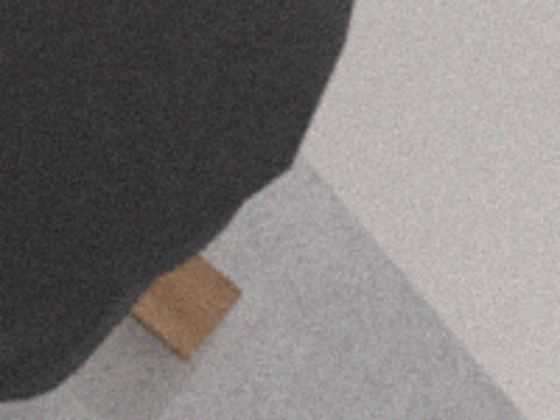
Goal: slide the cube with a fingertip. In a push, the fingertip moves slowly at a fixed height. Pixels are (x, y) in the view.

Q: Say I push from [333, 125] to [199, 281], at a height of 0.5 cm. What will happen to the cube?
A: It slides along with almost no turn.
